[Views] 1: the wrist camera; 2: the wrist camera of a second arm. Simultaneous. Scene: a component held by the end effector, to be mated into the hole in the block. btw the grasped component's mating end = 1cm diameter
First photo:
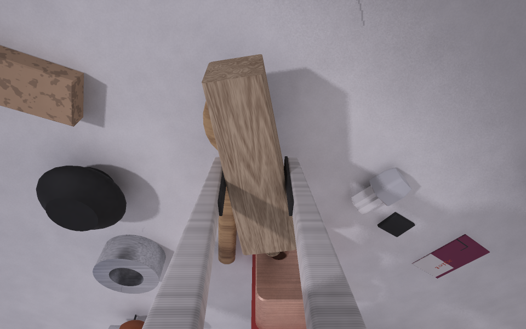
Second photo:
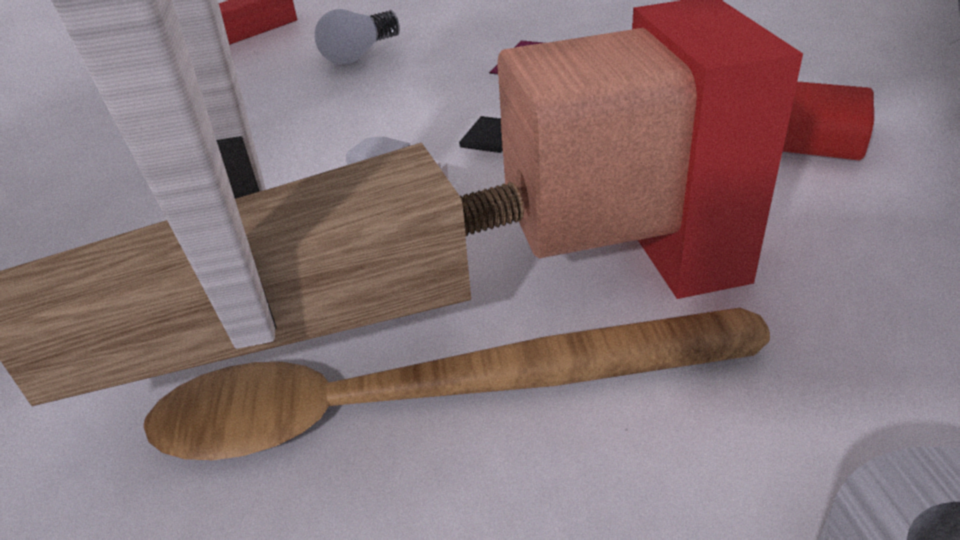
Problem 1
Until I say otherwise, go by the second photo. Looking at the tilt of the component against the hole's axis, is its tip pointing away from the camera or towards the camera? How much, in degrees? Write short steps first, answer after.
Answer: If it were straight, the component would be seen about 79° from end-on
It's seen about 71° from end-on
Its rear end leans 79 - 71 = 8° towards the camera, so its tip points away from the camera
=> 8° away
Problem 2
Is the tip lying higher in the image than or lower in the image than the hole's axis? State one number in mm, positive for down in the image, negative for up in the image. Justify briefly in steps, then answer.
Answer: Tip at [516, 201], hole at [522, 195]
Gap along the axis ≈ 2.4 mm
Pushed straight in, it lands at [526, 199]
Its miss has a component of 4.5 px down in the image
Scale that way ≈ 4.14 px/mm
Offset = 4.5 / 4.14 = 1.1 mm
=> 1.1
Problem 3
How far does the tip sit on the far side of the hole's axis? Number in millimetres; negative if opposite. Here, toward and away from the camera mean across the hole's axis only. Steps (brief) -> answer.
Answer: The second photo: tip at [516, 201], hole at [522, 195]
The first photo: tip at [272, 249], hole at [278, 250]
Let g be the gap along the axis, d the offset away from the second photo's camera, and s the offset downward in the second photo
s ≈ 1.1 mm
In the second photo it looks 1.7 mm out along the axis: 0.98 g + 0.19 d = 1.7
In the first photo it looks -3.3 mm across the axis (right is positive): 0.76 d - 0.66 s = -3.3
Solving: g = 2.4 mm, d = -3.4 mm
=> -3.4
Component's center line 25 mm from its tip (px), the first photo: [267, 222]
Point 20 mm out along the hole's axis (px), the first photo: [280, 229]
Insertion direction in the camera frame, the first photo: [-0.02, 0.79, 0.61]
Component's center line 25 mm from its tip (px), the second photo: [417, 228]
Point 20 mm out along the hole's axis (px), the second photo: [442, 210]
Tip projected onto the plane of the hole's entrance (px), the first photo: [272, 252]
